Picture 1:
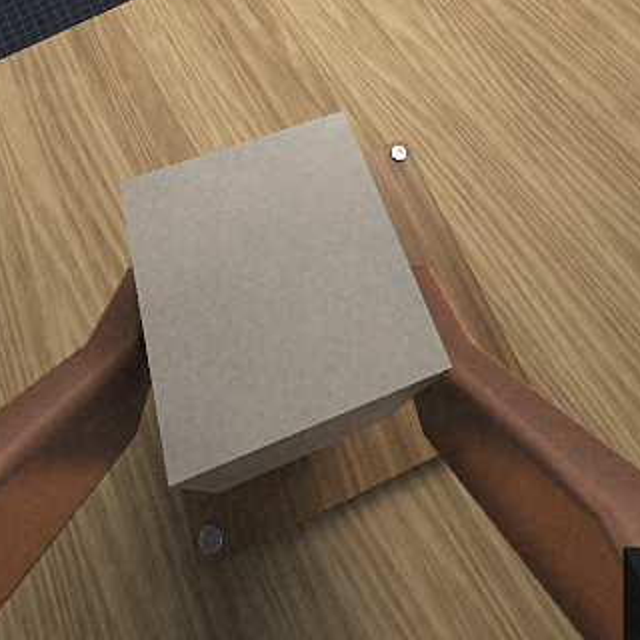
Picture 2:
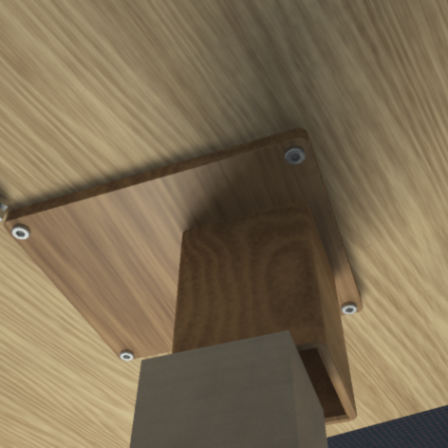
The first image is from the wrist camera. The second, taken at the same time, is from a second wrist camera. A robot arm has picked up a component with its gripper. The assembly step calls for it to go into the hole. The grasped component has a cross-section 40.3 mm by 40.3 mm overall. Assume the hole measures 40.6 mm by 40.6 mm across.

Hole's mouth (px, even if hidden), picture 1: (240, 290)
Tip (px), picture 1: (275, 357)
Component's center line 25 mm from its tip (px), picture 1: (274, 339)
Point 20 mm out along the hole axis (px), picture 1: (237, 268)
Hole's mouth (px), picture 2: (267, 397)
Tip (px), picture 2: (237, 386)
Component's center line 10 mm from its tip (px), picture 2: (237, 419)
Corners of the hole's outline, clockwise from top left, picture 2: (180, 376), (316, 349), (347, 417), (228, 437)
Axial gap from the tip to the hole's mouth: 5.8 mm
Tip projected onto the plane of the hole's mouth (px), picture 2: (237, 368)
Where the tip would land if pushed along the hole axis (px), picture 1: (275, 362)
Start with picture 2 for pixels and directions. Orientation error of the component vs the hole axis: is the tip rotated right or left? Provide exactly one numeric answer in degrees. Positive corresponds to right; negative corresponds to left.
0
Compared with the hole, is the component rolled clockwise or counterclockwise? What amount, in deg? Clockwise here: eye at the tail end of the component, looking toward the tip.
1 degree clockwise
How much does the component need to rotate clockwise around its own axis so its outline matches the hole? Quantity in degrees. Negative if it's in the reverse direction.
-1
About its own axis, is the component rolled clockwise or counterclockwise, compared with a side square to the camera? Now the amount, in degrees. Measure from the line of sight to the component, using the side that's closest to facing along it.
18 degrees counterclockwise
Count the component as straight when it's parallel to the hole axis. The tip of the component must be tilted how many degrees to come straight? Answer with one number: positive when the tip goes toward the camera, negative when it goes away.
+2°
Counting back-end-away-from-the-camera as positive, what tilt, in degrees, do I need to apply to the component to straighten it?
2 degrees
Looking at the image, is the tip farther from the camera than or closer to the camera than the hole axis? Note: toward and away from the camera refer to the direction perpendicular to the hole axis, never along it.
Closer
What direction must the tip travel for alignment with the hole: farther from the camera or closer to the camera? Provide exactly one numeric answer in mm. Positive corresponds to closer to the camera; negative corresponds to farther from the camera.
-16.9
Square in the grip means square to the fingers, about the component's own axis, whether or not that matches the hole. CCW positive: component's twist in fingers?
+18°
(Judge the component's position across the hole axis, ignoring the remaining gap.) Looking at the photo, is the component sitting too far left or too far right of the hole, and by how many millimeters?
Too far left, 8.9 mm
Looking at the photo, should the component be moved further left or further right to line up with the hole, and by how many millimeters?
Further right, 8.9 mm
